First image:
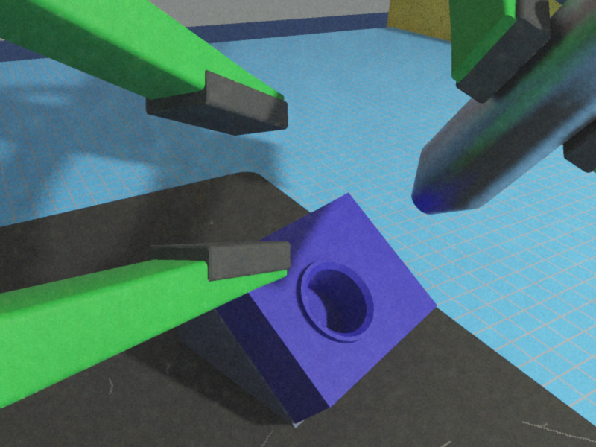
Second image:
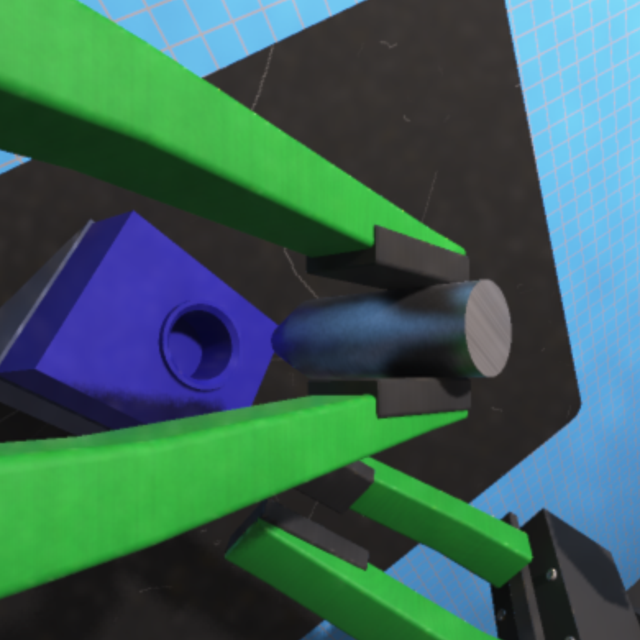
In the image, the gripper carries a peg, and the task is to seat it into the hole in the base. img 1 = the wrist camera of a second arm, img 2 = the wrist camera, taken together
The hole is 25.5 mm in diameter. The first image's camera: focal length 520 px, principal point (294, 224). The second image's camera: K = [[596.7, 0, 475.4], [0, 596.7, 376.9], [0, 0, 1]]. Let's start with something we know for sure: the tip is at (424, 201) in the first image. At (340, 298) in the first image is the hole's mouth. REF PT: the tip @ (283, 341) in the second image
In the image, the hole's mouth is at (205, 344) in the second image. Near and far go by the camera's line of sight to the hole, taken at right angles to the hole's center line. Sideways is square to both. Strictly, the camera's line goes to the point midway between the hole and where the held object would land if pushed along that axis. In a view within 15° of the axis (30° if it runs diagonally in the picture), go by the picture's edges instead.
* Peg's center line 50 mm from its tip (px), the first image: (554, 85)
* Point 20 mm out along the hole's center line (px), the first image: (370, 274)
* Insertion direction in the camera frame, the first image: [-0.45, 0.50, 0.74]
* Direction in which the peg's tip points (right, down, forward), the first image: [-0.43, 0.51, 0.74]
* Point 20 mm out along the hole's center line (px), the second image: (243, 340)
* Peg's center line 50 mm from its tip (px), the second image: (418, 333)
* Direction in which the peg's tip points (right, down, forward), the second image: [-0.87, 0.02, 0.49]
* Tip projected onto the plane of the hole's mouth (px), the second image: (179, 352)
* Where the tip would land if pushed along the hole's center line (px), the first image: (339, 272)
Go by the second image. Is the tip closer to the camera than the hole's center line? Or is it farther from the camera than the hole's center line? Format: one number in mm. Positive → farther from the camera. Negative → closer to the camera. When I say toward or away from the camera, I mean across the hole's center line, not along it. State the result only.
-10.6
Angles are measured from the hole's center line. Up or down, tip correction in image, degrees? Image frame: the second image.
Down 2°
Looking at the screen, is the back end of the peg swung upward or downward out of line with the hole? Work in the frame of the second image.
downward
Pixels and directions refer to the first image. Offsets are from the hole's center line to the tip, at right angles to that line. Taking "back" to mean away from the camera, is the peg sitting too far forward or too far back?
too far back
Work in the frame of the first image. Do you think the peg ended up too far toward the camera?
No
